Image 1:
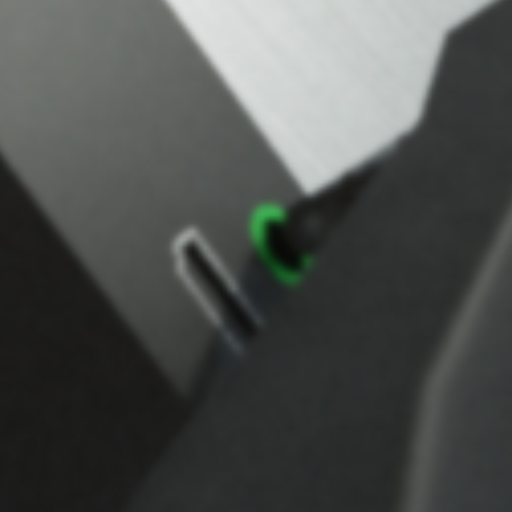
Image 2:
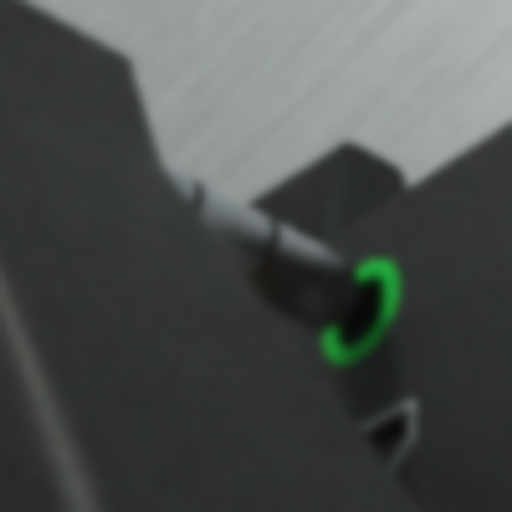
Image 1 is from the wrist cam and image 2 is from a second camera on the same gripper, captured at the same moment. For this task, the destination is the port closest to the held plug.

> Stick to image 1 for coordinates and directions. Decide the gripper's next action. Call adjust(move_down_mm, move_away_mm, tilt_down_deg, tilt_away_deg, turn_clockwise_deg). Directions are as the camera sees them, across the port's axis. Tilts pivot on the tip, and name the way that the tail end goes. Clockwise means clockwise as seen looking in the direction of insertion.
adjust(0.0, 0.0, 0, 0, 0)
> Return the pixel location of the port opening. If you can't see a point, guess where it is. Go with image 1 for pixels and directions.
[283, 245]
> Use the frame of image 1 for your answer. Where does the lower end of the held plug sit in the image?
[296, 237]
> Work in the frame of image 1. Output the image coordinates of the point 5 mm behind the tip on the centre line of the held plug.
[332, 214]
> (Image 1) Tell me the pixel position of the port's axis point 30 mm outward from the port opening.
[505, 103]
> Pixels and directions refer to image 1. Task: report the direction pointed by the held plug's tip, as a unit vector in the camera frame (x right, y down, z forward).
[-0.80, 0.51, 0.33]
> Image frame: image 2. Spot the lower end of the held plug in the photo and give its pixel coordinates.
[343, 302]
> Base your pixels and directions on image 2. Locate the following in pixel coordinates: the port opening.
[360, 311]
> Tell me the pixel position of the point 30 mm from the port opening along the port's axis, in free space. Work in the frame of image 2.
[61, 152]
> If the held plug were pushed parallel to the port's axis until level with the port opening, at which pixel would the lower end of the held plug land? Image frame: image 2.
[360, 311]
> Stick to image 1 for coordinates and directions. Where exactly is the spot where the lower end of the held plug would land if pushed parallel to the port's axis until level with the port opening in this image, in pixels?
[283, 245]
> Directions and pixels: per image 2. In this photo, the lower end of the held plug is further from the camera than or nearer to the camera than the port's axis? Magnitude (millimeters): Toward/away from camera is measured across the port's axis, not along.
0 mm
